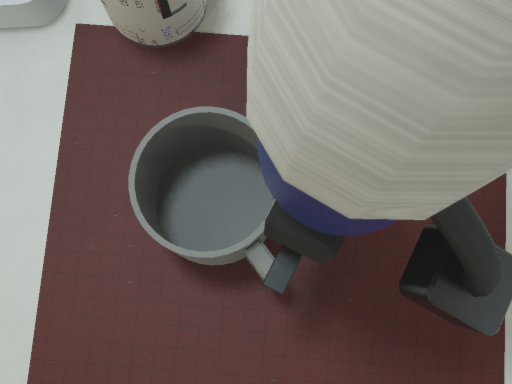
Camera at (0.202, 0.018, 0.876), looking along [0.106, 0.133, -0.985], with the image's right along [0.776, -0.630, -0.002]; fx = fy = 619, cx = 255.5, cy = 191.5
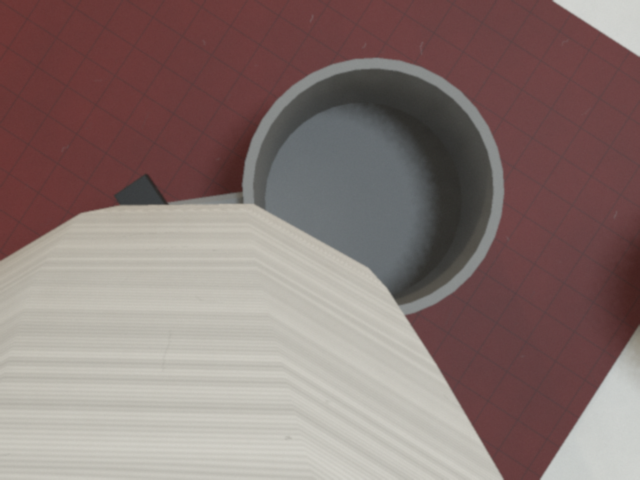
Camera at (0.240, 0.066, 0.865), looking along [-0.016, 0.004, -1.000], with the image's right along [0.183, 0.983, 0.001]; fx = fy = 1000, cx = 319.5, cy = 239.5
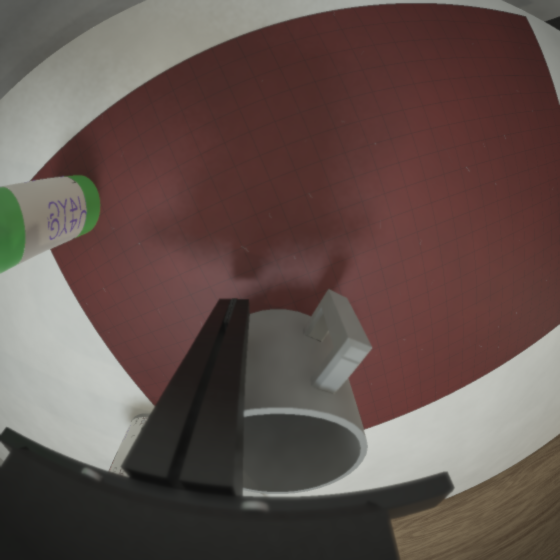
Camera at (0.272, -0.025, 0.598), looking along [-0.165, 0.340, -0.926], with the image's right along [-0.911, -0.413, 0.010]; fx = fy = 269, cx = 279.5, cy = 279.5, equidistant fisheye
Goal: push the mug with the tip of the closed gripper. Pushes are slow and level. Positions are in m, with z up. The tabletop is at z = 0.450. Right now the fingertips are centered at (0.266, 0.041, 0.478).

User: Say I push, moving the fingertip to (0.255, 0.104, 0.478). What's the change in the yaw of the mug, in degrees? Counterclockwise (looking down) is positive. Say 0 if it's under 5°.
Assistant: 37
